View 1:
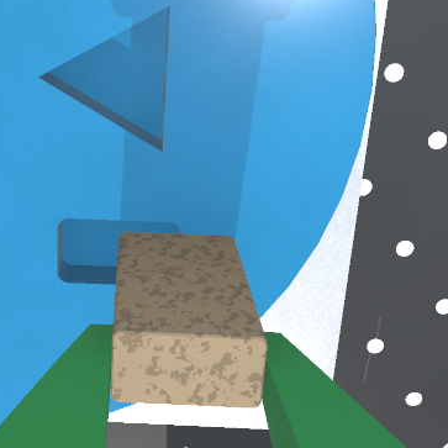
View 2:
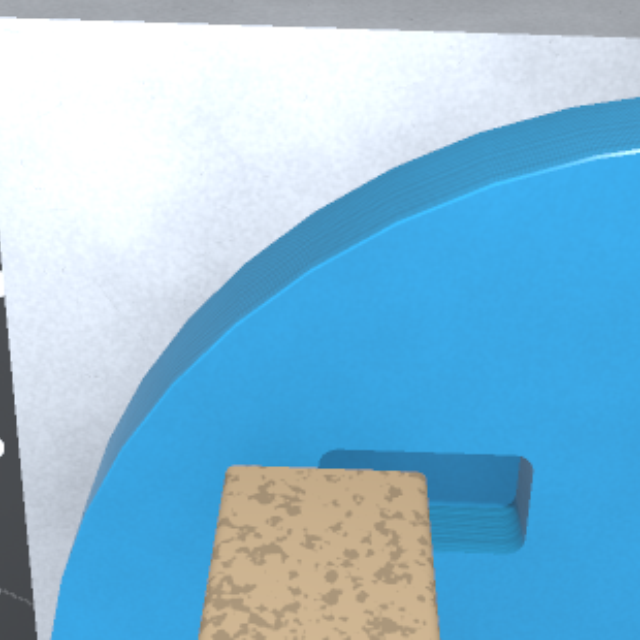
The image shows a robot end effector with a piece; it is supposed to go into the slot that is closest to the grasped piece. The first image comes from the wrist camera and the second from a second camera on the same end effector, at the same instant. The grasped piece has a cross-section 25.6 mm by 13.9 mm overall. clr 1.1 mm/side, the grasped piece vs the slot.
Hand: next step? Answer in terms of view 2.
Shift the piece 12.8 mm to the right and 1.1 mm away from the viewer. Then guide it straight in.
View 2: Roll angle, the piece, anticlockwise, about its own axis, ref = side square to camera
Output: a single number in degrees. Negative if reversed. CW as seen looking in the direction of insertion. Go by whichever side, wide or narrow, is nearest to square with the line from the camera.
0
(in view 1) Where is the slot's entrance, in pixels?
(118, 253)
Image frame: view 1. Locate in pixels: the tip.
(175, 261)
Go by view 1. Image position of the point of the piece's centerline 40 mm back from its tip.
(187, 371)
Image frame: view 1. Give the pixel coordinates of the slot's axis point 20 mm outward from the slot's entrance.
(114, 297)
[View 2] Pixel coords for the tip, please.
(324, 510)
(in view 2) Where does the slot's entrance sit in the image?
(423, 502)
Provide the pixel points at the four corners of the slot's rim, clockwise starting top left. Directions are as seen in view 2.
(318, 448), (535, 456), (523, 554), (316, 547)
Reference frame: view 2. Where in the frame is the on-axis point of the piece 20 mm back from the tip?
(320, 631)
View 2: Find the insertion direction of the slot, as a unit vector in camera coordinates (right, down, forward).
[0.02, -0.38, 0.92]
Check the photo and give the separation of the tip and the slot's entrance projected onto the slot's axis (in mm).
2.5 mm
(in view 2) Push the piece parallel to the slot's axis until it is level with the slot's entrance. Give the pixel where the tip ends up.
(325, 497)
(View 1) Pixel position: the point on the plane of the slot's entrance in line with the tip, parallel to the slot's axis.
(174, 256)
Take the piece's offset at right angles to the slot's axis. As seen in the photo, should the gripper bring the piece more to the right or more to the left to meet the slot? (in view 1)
It should bring it more to the left.
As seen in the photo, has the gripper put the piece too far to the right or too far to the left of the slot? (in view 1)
It has put it too far to the right.
